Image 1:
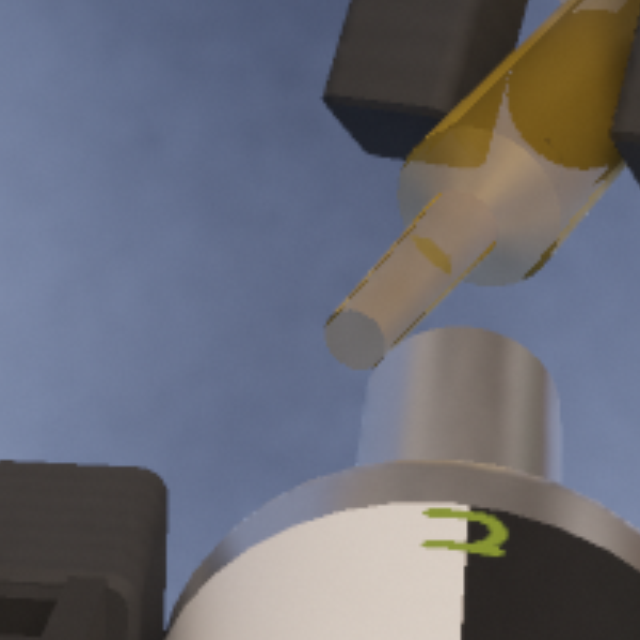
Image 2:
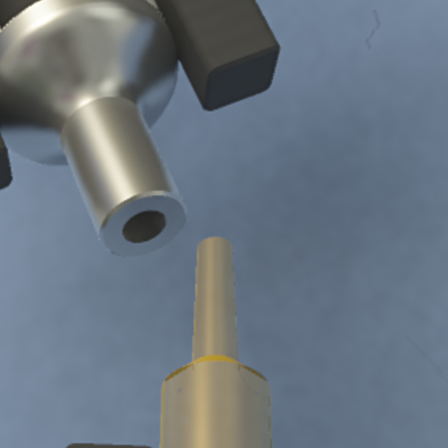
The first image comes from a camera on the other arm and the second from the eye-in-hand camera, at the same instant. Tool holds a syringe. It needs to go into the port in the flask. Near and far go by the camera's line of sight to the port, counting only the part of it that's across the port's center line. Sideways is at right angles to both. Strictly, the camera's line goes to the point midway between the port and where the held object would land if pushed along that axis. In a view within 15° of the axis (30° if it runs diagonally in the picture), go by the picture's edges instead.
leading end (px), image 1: [355, 339]
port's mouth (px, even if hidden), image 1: [461, 407]
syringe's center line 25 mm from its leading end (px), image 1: [503, 180]
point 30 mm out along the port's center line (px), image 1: [477, 178]
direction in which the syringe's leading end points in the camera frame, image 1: [-0.50, 0.40, -0.77]
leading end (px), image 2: [214, 247]
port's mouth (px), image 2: [144, 226]
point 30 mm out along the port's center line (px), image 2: [231, 421]
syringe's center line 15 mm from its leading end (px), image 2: [215, 351]
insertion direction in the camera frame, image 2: [-0.25, -0.75, 0.61]
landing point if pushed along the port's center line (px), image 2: [196, 209]
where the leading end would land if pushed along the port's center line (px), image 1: [346, 396]
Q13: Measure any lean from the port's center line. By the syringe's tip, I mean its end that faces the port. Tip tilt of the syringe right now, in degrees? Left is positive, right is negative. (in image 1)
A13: +20°
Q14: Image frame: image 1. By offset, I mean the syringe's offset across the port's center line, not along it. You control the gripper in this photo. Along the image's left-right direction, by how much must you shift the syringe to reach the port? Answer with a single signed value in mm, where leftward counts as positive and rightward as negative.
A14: -6.8 mm
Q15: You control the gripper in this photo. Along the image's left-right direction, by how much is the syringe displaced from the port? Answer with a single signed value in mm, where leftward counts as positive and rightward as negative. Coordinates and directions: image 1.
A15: +6.8 mm
